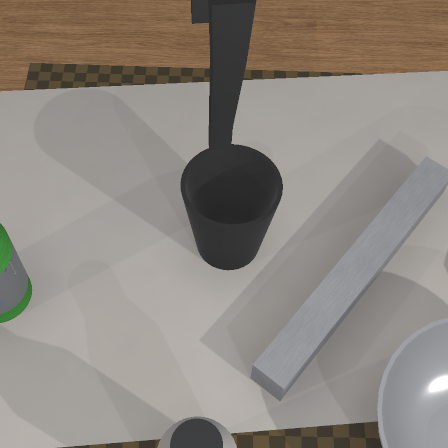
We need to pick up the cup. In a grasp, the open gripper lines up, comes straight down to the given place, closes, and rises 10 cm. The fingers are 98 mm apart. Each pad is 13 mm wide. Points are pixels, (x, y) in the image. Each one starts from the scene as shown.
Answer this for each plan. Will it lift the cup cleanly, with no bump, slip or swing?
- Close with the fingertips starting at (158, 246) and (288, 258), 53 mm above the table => No
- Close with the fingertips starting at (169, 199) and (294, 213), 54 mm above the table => Yes
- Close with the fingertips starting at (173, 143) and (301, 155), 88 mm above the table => No
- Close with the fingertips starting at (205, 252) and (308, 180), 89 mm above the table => No
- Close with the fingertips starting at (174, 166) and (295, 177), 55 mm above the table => No
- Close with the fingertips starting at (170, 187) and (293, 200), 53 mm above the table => Yes
